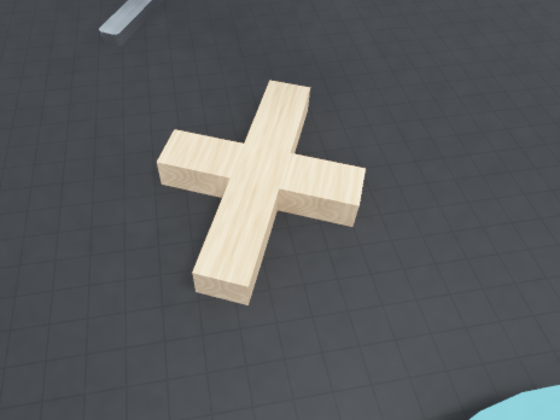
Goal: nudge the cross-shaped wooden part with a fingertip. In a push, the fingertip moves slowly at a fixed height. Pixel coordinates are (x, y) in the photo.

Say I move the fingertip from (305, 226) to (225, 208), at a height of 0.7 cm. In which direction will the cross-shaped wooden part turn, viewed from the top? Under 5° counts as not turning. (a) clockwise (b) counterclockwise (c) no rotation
a

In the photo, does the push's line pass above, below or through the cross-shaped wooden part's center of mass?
Below it

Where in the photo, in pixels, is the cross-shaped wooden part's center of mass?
(260, 176)

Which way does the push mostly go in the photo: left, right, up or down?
left
